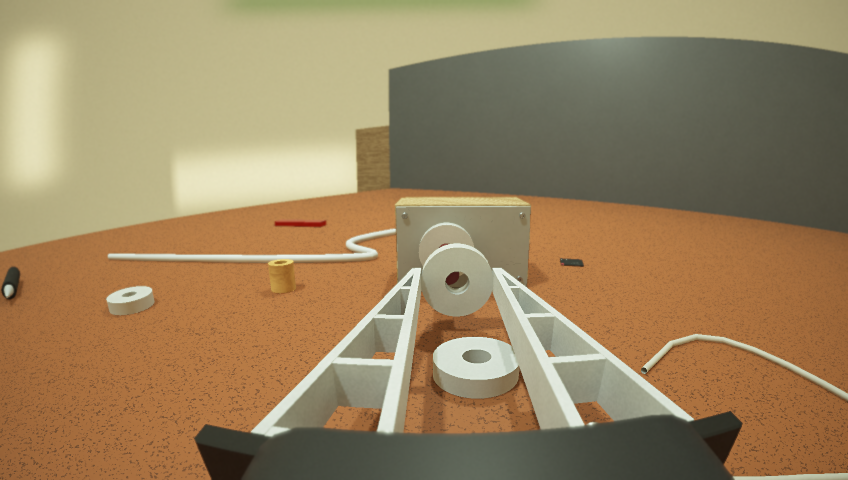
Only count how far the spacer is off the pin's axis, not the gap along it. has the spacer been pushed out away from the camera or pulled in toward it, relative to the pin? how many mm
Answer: pushed out away from the camera, 1.3 mm

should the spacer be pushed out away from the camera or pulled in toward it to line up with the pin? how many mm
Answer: pulled in toward the camera, 1.3 mm

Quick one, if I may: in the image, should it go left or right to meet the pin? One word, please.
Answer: left
